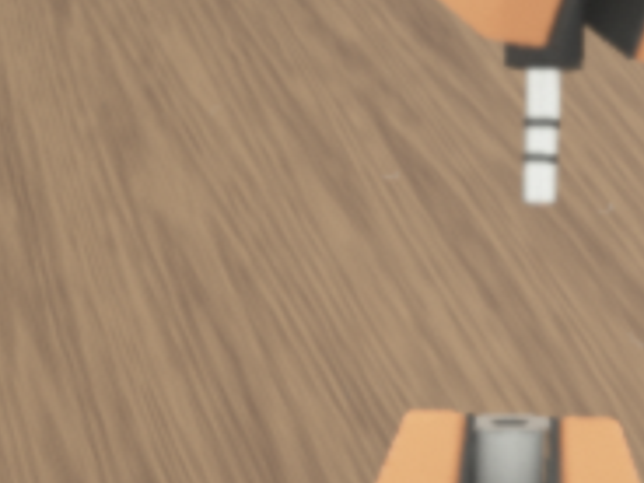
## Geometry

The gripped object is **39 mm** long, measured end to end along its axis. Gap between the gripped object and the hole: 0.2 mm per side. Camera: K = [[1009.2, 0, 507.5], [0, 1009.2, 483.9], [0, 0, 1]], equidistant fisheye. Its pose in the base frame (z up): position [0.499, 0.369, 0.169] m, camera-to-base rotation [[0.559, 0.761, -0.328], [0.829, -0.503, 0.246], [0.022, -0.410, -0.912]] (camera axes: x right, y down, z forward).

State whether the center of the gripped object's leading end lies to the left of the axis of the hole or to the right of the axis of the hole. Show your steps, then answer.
Leading end at [539, 206], hole at [509, 422]
Gap along the axis ≈ 22.4 mm
Pushed straight in, it lands at [535, 429]
Its miss has a component of 26.3 px right
Scale that way ≈ 9.72 px/mm
Offset = 26.3 / 9.72 = 2.7 mm
=> right
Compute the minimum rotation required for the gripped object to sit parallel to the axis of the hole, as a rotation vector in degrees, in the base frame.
[0, -2, 1]
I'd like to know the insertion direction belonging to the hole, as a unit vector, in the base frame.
[0.65, -0.44, -0.62]
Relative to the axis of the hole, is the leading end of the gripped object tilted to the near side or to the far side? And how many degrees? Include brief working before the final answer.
If it were straight, the gripped object would be seen about 92° from end-on
It's seen about 91° from end-on
Its tail end leans 92 - 91 = 1° to the near side, so its leading end points to the far side
=> far side, 1°
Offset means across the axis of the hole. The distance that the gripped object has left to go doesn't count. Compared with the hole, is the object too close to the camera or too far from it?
Too close
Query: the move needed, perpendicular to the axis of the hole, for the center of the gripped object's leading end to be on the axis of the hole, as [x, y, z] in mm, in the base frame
[-3.4, -0.8, -3.1]
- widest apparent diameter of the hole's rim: 38 px
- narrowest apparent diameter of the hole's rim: 7 px
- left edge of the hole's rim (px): [490, 422]
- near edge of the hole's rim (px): [509, 426]
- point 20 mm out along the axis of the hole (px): [511, 230]
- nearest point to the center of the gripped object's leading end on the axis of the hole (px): [511, 207]
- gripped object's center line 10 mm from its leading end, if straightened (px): [540, 106]
